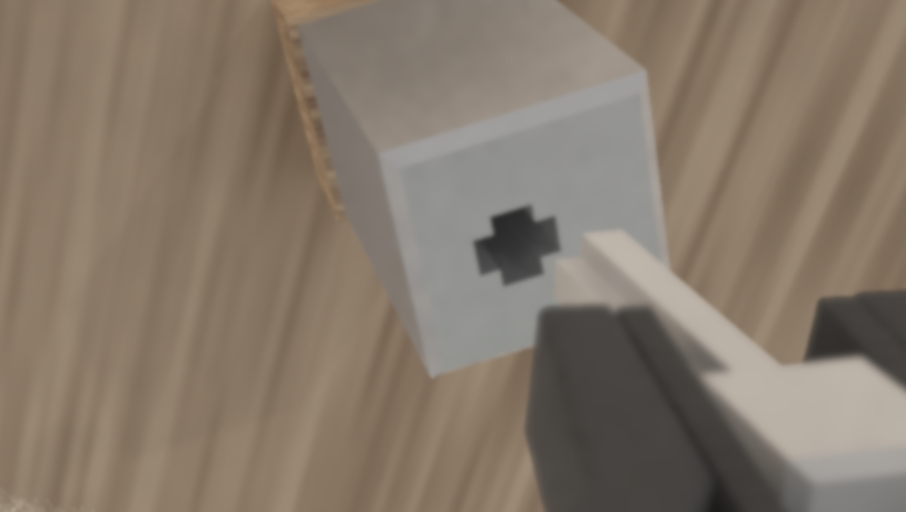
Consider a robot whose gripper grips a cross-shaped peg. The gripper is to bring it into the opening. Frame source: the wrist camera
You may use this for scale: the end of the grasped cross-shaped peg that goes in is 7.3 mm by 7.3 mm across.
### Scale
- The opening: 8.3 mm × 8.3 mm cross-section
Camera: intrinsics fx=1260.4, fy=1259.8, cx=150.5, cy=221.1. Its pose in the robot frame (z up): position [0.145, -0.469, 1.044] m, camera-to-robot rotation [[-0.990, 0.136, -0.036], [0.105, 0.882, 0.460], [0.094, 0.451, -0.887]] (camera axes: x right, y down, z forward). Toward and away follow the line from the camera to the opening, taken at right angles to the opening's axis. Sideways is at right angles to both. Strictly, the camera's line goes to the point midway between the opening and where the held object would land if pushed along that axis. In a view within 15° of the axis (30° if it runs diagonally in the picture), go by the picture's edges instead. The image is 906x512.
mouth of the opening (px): (517, 246)
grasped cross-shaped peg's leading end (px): (597, 272)
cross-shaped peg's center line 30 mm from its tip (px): (819, 485)
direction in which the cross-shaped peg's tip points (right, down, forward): [-0.11, -0.38, 0.92]
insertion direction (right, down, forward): [-0.09, -0.45, 0.89]
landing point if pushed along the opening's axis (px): (507, 165)
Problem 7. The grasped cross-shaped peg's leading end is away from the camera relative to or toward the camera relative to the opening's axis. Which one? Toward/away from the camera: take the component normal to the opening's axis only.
toward
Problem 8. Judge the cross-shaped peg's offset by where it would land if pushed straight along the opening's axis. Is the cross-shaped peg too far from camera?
No
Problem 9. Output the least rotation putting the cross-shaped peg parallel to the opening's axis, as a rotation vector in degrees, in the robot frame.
[-4, 1, 0]
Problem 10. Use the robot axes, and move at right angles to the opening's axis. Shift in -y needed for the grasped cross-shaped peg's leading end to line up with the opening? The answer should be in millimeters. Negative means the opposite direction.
-8.9
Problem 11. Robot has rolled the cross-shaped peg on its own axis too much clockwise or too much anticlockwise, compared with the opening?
clockwise
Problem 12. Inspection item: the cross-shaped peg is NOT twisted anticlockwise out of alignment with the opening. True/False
True
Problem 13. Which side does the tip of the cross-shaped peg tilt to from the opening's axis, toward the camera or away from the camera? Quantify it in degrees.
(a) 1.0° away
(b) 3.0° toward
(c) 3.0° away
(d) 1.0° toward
c
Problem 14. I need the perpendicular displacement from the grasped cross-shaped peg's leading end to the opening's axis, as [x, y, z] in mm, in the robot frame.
[-1.2, 8.9, 0.0]
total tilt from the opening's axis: 4.6°
